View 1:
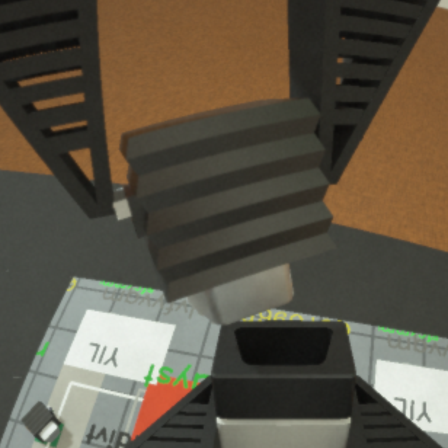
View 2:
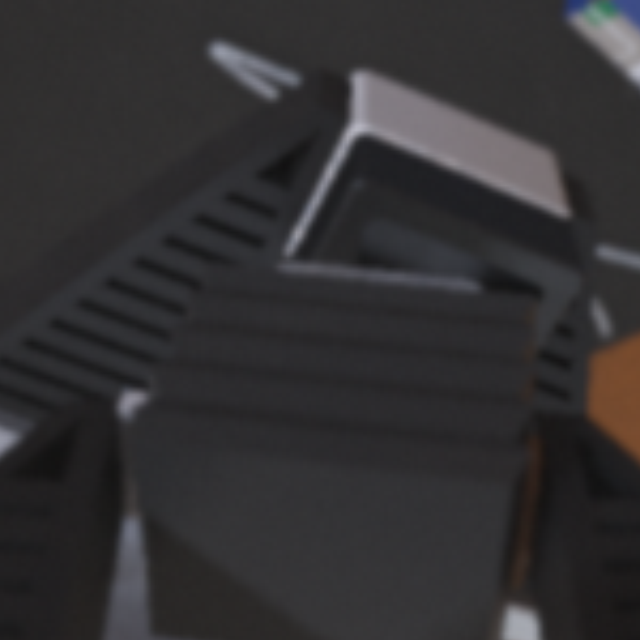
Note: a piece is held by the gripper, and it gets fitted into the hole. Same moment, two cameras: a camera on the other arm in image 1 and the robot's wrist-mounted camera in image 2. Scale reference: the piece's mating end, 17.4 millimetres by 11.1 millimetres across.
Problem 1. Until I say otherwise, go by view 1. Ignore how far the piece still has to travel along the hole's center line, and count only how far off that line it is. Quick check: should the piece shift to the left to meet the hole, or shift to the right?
It should shift to the right.

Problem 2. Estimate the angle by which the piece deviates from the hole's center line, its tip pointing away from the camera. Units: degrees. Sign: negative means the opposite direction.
-0.6

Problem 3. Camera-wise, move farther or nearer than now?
Nearer

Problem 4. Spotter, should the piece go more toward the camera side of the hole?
Yes

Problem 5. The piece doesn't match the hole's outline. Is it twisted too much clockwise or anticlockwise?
anticlockwise

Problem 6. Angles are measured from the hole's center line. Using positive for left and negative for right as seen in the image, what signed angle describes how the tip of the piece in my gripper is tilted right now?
-8.8°

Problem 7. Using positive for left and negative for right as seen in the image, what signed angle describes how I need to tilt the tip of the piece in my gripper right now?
8.8°
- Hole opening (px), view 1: (283, 345)
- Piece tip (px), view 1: (246, 300)
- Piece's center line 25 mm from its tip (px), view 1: (213, 146)
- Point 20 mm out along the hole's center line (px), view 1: (283, 233)
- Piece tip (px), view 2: (377, 327)
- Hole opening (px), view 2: (434, 300)
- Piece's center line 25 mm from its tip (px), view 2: (329, 520)
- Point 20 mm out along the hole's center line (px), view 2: (446, 446)
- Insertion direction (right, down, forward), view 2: [0.01, -0.53, 0.85]
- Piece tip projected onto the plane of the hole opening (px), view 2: (376, 271)
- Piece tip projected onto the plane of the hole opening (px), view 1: (248, 343)

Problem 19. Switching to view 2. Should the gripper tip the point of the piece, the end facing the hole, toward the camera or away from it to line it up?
Toward the camera
